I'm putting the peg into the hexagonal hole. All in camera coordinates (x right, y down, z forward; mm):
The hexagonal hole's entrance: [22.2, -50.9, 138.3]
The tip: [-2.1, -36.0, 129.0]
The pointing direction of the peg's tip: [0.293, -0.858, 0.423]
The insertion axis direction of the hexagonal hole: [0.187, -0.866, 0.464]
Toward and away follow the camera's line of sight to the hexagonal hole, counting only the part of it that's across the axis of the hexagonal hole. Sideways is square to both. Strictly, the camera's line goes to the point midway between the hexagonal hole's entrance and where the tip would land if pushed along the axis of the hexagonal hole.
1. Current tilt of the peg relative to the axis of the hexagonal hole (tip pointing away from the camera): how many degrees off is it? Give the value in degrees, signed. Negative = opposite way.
-2

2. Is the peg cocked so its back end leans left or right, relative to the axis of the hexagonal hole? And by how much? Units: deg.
left, 6 deg

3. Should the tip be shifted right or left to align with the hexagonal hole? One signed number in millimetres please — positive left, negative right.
-20.6
